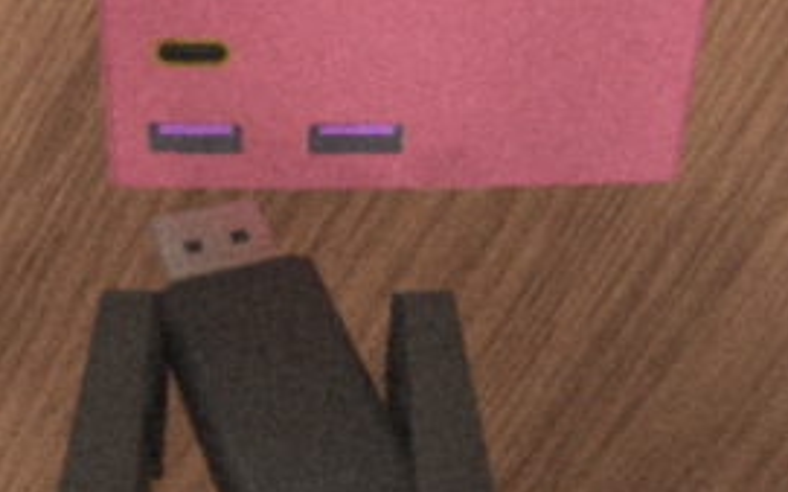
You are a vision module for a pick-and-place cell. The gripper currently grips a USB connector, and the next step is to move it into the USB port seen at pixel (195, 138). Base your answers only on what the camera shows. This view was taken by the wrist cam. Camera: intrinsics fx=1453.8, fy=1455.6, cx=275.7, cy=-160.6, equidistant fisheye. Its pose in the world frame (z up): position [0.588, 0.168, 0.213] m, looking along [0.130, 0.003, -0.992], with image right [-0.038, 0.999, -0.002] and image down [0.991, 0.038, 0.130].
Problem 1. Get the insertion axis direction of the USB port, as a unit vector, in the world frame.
[-0.31, -0.01, -0.95]

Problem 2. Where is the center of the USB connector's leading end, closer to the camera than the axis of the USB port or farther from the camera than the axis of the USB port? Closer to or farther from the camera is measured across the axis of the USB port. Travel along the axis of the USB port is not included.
Closer

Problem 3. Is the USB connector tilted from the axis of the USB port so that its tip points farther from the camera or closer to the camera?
Closer

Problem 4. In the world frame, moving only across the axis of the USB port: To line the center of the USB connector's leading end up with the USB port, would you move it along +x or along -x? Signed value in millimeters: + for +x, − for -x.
6.0

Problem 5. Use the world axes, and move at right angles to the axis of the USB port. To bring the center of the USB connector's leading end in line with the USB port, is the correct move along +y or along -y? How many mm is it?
-y, 1.9 mm

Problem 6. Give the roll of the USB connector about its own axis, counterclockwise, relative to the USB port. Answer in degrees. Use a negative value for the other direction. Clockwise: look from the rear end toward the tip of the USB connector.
0

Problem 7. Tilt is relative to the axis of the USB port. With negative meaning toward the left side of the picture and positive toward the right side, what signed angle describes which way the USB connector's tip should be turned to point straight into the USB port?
+19°

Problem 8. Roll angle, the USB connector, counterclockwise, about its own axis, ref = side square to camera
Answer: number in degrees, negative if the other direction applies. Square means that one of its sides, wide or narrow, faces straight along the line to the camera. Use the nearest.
-15

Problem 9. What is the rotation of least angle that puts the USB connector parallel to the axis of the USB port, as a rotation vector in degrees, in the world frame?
[18, -5, -6]

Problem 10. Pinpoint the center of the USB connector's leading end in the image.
[202, 220]

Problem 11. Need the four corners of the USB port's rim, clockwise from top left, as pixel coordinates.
[146, 122], [243, 123], [243, 154], [147, 153]

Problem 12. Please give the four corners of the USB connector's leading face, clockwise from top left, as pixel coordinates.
[150, 217], [252, 195], [252, 222], [151, 244]

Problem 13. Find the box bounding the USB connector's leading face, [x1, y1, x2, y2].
[150, 195, 252, 244]

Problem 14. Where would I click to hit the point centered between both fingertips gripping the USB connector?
[277, 334]

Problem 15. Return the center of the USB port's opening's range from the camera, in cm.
18.9 cm

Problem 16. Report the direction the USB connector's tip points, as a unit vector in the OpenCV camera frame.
[-0.32, -0.49, 0.81]

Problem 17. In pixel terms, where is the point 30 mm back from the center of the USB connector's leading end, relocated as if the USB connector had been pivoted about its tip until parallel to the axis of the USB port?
[188, 415]

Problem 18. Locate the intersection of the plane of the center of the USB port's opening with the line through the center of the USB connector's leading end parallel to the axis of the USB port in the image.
[210, 99]
